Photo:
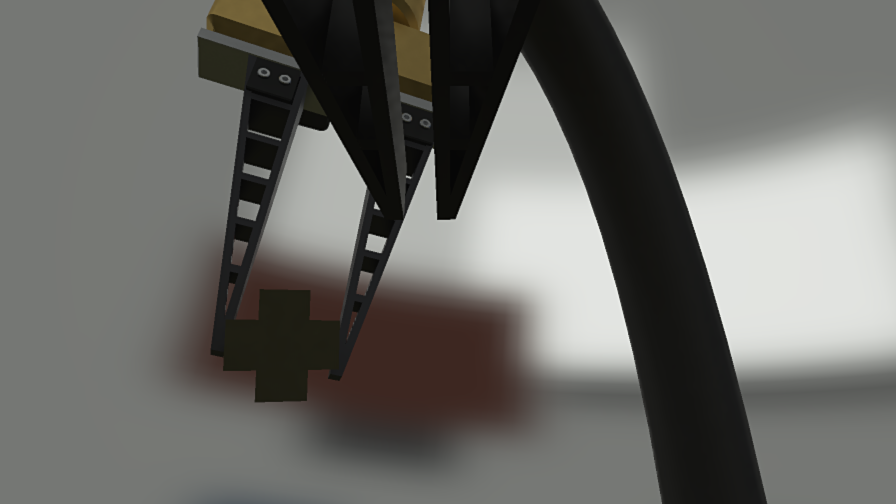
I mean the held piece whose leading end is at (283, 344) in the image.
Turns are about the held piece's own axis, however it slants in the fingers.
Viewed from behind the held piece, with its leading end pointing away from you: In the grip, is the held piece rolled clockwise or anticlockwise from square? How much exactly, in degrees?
clockwise, 12.4°

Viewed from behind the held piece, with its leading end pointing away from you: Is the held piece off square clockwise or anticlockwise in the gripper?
clockwise
